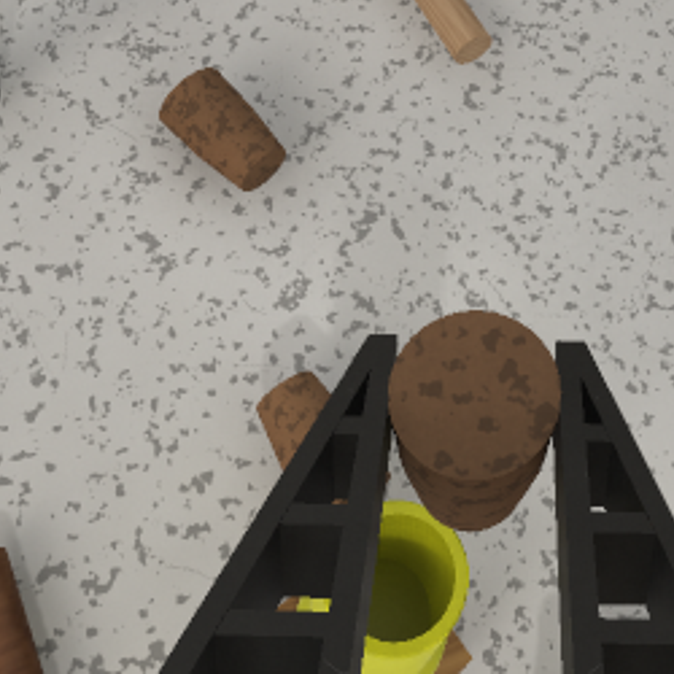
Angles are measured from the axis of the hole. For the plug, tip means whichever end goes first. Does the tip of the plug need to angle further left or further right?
Further left
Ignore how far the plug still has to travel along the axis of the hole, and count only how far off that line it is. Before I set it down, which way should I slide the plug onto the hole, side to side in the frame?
Left
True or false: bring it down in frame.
True
